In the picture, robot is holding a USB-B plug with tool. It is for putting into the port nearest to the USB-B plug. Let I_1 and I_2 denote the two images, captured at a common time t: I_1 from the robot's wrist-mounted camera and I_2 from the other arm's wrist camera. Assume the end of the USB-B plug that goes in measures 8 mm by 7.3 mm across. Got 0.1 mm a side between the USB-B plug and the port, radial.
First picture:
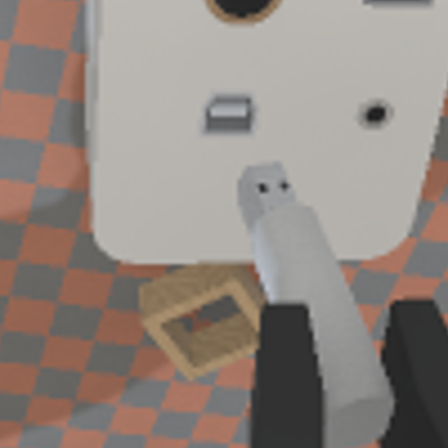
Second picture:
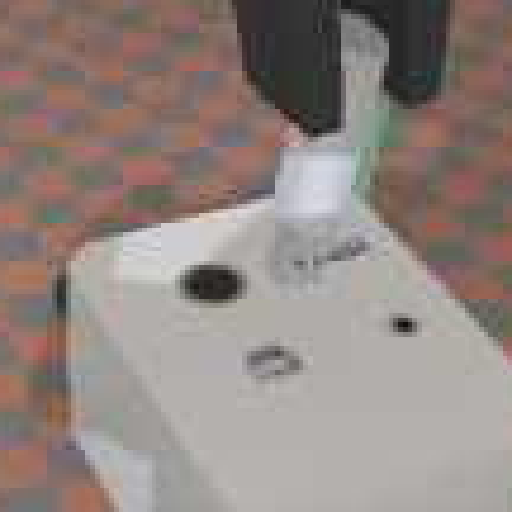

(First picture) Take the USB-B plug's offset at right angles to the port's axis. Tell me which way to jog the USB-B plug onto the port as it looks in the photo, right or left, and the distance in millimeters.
Left, 2.4 millimeters
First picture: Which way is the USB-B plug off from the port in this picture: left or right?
right
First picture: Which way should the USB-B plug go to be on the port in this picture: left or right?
left
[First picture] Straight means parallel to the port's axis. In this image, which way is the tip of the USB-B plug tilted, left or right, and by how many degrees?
Left, 6 degrees
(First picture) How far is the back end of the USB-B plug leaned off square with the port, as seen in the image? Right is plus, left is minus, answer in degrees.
6°
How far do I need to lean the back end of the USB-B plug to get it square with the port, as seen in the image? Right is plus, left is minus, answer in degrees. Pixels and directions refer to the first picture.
-6°
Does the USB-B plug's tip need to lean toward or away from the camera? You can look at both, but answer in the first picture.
It needs to lean away from the camera.
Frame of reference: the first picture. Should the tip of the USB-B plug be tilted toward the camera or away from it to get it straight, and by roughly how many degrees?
Away from the camera, 7°
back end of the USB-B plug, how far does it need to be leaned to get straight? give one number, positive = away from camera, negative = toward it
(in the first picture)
-7°
